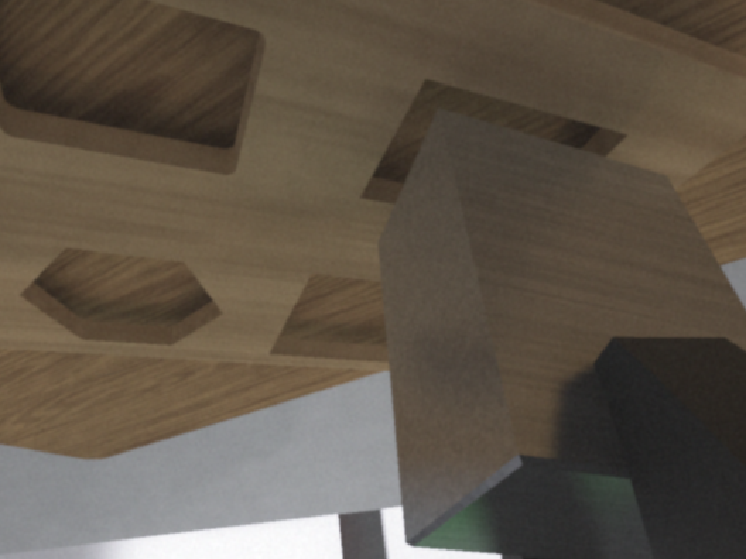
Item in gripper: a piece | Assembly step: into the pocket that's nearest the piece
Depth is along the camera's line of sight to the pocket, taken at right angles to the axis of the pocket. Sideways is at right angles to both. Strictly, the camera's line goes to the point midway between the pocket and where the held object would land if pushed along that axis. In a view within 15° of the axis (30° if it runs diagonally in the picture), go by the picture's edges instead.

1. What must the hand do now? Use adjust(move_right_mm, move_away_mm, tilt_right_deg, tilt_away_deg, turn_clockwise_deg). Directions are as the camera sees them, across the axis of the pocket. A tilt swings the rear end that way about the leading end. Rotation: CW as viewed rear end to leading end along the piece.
adjust(-2.5, 2.2, -2, 14, 3)
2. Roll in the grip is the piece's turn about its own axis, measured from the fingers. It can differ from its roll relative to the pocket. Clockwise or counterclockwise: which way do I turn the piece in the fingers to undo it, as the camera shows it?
counterclockwise
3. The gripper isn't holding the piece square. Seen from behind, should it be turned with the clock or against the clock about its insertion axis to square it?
It should be turned against the clock.
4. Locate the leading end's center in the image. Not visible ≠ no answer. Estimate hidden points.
(512, 208)
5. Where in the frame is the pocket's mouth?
(487, 167)
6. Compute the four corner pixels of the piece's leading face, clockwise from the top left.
(439, 110), (658, 175), (565, 279), (382, 238)
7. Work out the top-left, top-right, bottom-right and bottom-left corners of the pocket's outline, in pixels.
(425, 78), (628, 134), (530, 228), (359, 198)
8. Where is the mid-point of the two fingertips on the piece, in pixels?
(583, 427)
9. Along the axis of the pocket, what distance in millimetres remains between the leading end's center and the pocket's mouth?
13.0 mm
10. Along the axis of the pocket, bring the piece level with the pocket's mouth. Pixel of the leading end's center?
(498, 155)
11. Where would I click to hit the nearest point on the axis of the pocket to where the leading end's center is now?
(500, 220)
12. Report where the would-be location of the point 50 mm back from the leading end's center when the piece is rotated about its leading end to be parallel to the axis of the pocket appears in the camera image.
(577, 462)
